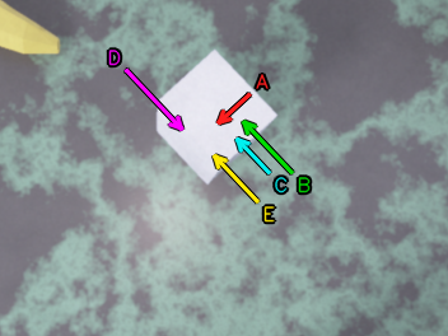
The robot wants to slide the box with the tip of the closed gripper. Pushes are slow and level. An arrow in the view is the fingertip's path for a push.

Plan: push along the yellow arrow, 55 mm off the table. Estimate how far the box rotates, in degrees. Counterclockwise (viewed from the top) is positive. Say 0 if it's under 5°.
-8
